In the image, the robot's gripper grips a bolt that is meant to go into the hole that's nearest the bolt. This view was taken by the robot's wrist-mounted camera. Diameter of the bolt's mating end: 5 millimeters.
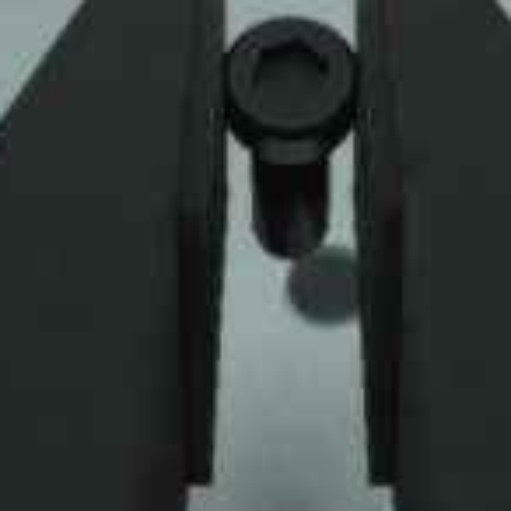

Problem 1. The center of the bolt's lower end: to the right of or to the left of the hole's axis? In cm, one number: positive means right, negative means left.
-0.3

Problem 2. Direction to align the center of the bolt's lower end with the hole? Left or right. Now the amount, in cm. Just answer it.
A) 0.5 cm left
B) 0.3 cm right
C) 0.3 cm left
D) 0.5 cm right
B

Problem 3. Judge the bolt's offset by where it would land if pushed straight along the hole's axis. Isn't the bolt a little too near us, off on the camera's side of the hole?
Yes

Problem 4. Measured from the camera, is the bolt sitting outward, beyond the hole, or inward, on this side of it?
Inward
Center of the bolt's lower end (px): (290, 227)
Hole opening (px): (327, 279)
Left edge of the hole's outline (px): (285, 278)
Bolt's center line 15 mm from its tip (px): (290, 126)
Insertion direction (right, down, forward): [0.00, 0.50, 0.87]
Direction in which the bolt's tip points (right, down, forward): [0.00, 0.50, 0.87]
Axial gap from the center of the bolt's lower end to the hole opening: 2.3 cm
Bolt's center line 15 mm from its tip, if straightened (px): (290, 126)
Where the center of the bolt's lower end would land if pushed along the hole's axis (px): (290, 344)
